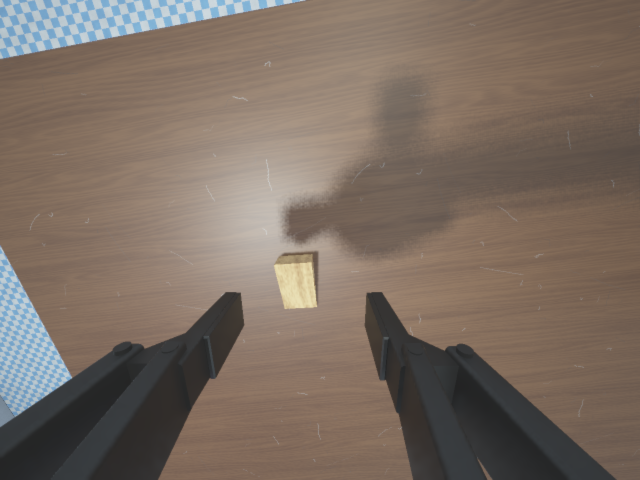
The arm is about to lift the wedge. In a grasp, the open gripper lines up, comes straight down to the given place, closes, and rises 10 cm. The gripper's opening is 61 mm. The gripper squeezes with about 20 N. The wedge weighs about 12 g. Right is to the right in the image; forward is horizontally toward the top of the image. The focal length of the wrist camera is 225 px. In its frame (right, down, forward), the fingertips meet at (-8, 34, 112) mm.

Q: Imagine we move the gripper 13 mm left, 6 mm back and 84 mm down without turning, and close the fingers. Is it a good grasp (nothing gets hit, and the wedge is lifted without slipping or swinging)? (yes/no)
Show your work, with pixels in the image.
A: Open fingertips: (262, 260) and (332, 260)
Their height above the table: 9 mm
Way in: clear.
The fingers overlap it by 11 mm from their tips.
Width at the pads: 30 mm
Once gripped, the pads press on it head-on.
Weight: about 12 g
Center of mass: (296, 278), 16 mm horizontally from the middle of where it's gripped
The pads can hold that.
Answer: yes
